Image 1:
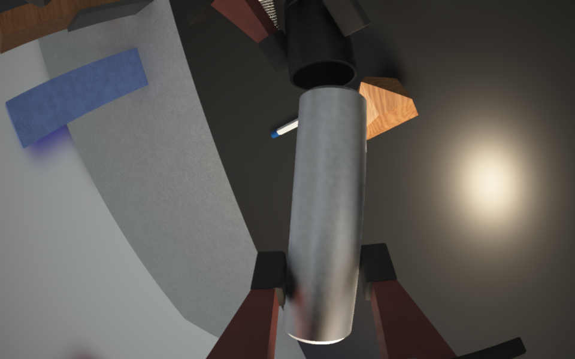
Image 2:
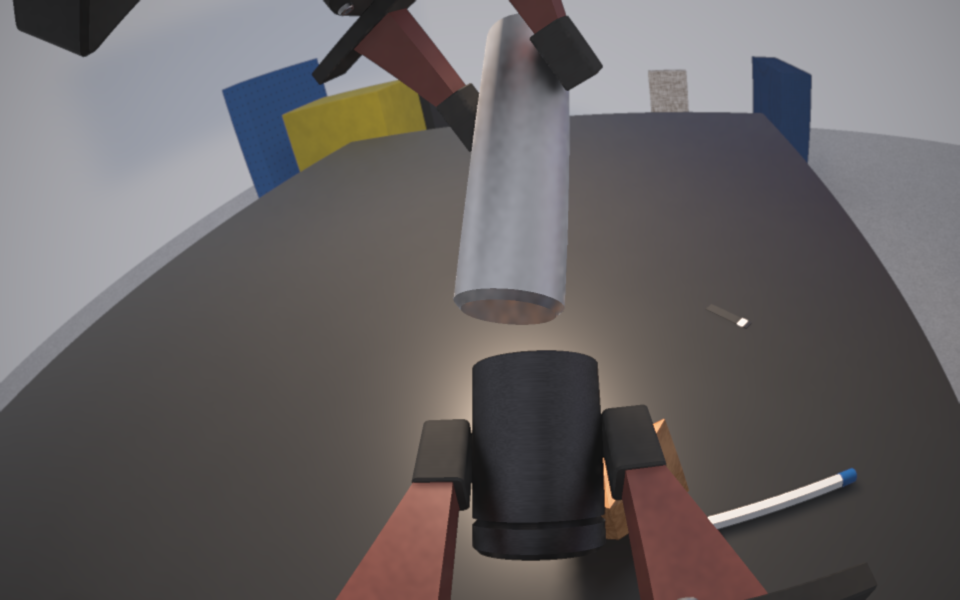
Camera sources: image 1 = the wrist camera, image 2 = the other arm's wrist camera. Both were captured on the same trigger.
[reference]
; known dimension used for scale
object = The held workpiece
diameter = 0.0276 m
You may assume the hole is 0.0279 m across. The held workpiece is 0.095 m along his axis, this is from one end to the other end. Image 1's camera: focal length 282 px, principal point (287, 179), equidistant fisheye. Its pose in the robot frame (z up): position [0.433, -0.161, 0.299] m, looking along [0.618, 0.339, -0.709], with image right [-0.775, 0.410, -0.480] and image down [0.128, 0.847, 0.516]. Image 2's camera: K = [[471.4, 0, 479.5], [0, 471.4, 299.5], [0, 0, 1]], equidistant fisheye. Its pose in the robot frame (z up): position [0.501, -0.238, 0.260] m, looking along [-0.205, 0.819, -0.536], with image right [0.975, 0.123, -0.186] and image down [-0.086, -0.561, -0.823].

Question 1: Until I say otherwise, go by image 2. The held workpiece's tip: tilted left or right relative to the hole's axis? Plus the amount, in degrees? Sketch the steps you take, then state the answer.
Tip at (508, 313)
50 mm back along its center line: (521, 144)
If it were straight, that would be at (502, 154)
The difference has a component of 18.7 px right
At about 3.44 px/mm, that's 18.7 / 3.44 = 5.4 mm
Its back end leans asin(5.4 / 50) = 6° that way, so its tip points left
Answer: Left, 6 degrees

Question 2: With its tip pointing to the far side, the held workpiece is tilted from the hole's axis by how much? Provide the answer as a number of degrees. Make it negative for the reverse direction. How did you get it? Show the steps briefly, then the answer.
Tip at (508, 313)
50 mm back along its center line: (521, 144)
If it were straight, that would be at (502, 154)
The difference has a component of 10.3 px to the near side
At about 2.18 px/mm, that's 10.3 / 2.18 = 4.7 mm
Its back end leans asin(4.7 / 50) = 5° that way, so its tip points to the far side
Answer: 5

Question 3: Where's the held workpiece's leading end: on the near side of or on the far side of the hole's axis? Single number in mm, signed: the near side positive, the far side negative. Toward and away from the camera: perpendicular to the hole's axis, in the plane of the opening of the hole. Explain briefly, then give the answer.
Image 2: tip at (508, 313), hole at (534, 366)
Image 1: tip at (333, 97), hole at (323, 77)
Let g be the gap along the axis, d the offset away from image 2's camera, and s the offset to the right in image 2
s ≈ -6.1 mm
In image 2 it looks 13.4 mm out along the axis: 0.97 g - 0.24 d - 0.01 s = 13.4
In image 1 it looks 2.9 mm across the axis (right is positive): 0.59 d - 0.8 s = 2.9
Solving: g = 12.9 mm, d = -3.4 mm
Answer: 3.4
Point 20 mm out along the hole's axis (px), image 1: (328, 119)
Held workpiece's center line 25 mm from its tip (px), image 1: (330, 156)
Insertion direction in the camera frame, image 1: [-0.07, -0.99, 0.12]
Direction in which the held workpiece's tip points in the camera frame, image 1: [0.08, -0.99, 0.11]
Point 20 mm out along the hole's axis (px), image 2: (531, 291)
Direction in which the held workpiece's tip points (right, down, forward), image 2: [-0.10, 0.96, -0.27]
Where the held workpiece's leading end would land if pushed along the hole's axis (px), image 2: (509, 364)
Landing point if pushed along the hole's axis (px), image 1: (329, 70)

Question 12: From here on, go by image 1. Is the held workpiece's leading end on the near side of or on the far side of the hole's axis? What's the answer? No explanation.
Near side

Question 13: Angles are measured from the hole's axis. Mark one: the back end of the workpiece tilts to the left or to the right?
left
